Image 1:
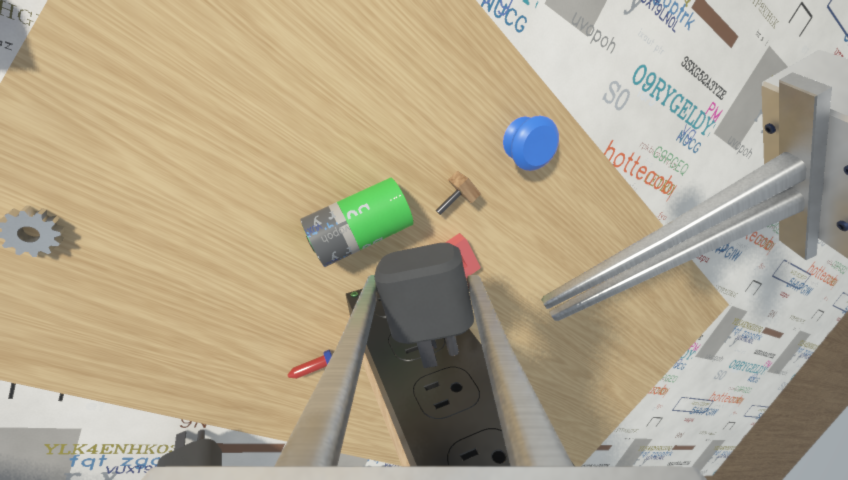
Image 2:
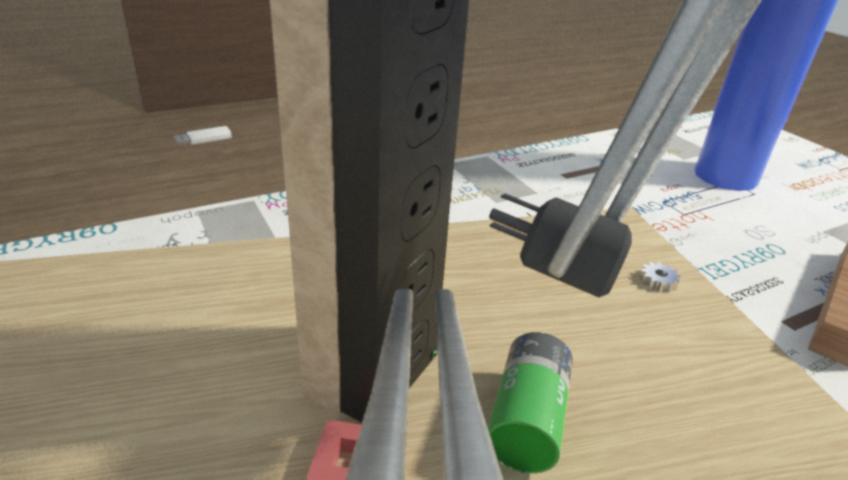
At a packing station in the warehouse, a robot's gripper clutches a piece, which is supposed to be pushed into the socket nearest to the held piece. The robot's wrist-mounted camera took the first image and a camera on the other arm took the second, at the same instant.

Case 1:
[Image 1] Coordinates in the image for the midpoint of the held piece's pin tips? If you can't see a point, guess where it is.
(441, 355)

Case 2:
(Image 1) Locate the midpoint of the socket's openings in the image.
(446, 391)

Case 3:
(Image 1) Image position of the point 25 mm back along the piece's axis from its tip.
(430, 310)

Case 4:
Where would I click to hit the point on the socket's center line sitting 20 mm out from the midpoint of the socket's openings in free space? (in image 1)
(443, 362)

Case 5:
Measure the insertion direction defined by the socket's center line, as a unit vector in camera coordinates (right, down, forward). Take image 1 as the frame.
[0.08, 0.87, 0.49]

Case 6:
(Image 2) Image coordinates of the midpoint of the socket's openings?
(421, 203)

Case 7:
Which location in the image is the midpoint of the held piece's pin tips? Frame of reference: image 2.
(493, 211)

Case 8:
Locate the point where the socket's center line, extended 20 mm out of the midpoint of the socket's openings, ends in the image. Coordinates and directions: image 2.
(464, 217)

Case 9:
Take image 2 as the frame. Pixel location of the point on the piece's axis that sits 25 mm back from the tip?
(553, 235)

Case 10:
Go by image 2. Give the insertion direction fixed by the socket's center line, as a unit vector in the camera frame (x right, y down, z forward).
[-0.86, -0.31, 0.39]

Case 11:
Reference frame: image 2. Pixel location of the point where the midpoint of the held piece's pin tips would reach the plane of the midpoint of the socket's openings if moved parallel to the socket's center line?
(425, 189)

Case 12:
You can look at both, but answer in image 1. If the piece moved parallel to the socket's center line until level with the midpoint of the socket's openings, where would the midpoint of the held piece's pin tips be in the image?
(445, 401)

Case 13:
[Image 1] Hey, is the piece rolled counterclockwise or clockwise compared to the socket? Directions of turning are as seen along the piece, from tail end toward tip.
Clockwise

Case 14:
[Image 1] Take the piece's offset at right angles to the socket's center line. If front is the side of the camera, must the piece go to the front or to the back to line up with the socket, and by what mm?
To the back, 6.3 mm.

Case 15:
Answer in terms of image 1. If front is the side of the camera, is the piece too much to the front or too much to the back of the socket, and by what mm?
Too much to the front, 6.3 mm.

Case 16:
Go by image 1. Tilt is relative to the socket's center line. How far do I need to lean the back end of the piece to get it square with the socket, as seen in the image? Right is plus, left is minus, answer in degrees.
7.9°

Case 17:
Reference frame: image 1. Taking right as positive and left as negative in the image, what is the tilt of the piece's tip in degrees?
7.9°

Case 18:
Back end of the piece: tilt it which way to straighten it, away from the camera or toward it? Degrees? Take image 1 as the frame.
Toward the camera, 5.9°

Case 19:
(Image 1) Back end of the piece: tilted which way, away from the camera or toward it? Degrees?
Away from the camera, 5.9°
